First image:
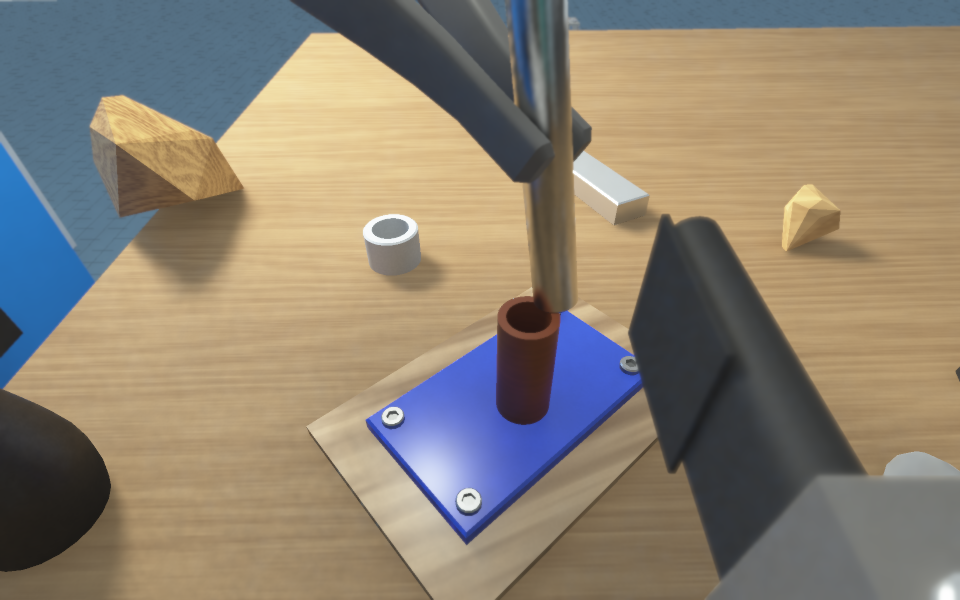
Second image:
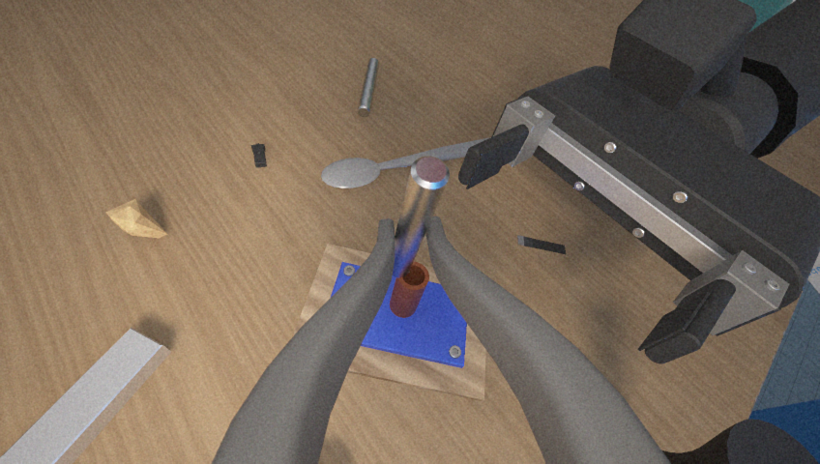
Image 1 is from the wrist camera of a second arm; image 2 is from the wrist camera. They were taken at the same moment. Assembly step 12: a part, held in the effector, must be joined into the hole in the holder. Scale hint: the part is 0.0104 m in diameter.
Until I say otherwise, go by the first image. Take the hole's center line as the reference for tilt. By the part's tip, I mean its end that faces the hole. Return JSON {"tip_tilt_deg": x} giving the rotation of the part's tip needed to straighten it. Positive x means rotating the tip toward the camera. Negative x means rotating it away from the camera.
{"tip_tilt_deg": -6.2}
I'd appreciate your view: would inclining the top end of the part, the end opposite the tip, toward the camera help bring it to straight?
Yes
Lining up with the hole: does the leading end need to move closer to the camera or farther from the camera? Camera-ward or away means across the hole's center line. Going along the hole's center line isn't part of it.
Closer
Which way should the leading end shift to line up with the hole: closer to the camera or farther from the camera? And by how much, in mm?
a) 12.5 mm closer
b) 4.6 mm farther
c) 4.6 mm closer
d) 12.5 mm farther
c
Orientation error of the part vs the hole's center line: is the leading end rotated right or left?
Right
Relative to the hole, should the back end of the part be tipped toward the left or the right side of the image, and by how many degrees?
Toward the right side, 8.4 degrees
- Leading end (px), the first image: (555, 303)
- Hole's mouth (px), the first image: (528, 316)
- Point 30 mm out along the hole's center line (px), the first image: (537, 204)
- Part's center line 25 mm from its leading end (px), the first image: (549, 205)
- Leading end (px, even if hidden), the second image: (398, 267)
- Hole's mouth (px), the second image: (413, 275)
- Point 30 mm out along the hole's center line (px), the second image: (426, 238)
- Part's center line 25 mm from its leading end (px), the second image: (405, 246)
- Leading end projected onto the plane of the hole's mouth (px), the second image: (398, 268)
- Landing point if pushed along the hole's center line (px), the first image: (555, 306)
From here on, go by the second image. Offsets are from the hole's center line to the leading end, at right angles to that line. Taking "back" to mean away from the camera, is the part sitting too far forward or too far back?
too far back
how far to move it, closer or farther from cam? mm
closer, 1.0 mm
